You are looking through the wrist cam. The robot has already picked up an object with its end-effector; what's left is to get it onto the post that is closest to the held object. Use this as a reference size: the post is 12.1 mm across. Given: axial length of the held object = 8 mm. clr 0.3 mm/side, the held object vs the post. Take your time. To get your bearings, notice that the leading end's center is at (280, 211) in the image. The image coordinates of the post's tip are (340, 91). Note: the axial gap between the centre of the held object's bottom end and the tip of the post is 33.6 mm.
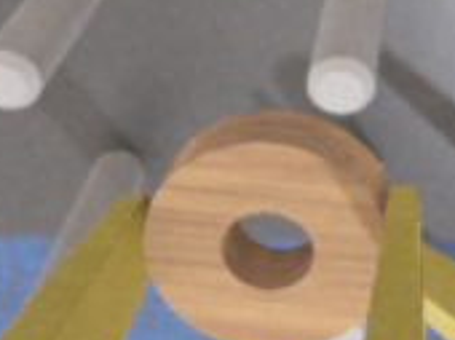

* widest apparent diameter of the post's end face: 48 px
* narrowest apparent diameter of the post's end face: 39 px
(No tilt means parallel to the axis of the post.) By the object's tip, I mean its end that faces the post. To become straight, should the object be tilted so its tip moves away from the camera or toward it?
It should be tilted so its tip moves toward the camera.
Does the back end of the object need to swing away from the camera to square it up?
Yes
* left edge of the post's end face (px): (316, 87)
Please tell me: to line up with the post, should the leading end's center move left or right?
right
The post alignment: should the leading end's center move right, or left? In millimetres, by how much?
right, 5.8 mm
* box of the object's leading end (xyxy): [164, 108, 396, 307]
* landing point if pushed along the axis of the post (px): (309, 75)
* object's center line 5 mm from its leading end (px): (272, 235)
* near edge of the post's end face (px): (343, 71)
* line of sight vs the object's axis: 39°
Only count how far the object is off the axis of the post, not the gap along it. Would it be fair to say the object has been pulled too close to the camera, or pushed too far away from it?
pulled
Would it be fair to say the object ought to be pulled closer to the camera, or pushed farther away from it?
pushed
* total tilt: 5°
